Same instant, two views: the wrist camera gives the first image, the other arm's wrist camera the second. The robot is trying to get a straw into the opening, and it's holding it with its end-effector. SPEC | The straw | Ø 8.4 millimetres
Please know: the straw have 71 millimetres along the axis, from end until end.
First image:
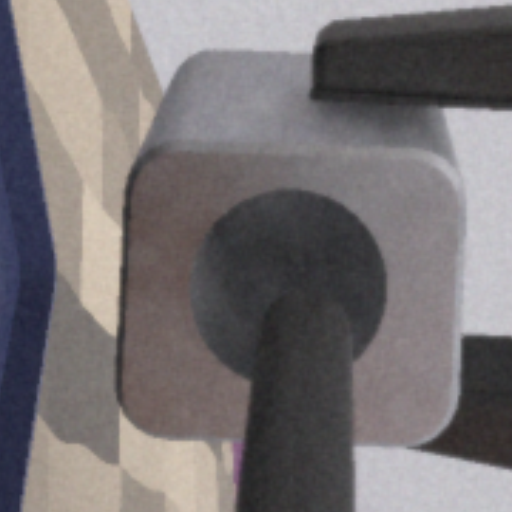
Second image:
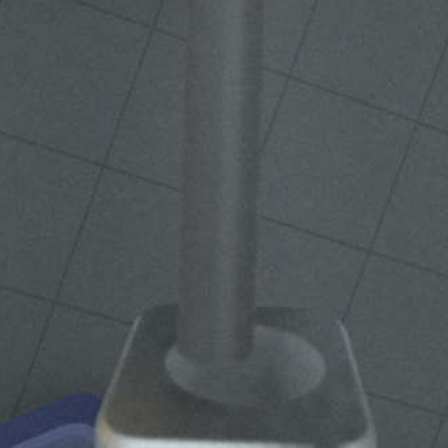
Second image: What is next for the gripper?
Move the straw 3.4 mm right. Then push it straight in.
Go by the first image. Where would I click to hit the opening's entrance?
(288, 288)
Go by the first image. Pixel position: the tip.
(304, 337)
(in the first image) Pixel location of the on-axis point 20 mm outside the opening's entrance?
(279, 393)
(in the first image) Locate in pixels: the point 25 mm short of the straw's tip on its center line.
(296, 492)
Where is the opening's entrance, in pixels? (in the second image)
(245, 360)
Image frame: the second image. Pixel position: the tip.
(215, 346)
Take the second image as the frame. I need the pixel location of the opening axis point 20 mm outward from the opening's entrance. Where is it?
(251, 184)
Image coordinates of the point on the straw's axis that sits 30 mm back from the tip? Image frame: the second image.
(223, 74)
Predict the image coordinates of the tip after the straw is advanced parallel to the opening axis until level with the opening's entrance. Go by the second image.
(214, 367)
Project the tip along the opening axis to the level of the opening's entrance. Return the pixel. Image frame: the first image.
(305, 326)
